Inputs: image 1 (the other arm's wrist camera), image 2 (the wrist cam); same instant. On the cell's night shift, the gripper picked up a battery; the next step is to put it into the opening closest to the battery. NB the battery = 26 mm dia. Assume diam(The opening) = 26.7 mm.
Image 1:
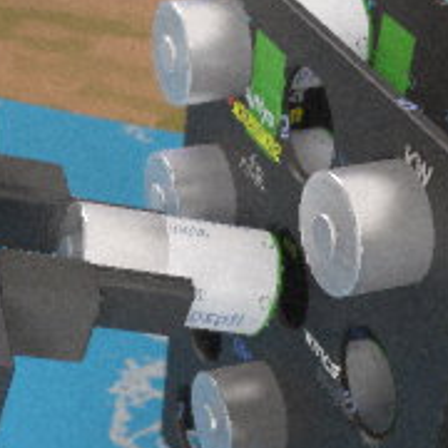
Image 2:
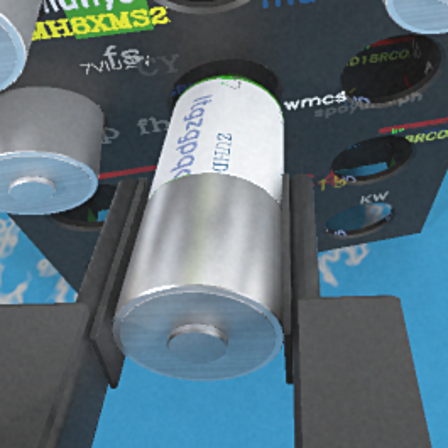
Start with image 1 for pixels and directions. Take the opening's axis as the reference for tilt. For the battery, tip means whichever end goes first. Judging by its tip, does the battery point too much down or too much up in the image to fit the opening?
down
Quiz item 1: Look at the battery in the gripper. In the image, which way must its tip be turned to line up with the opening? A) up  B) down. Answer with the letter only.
A
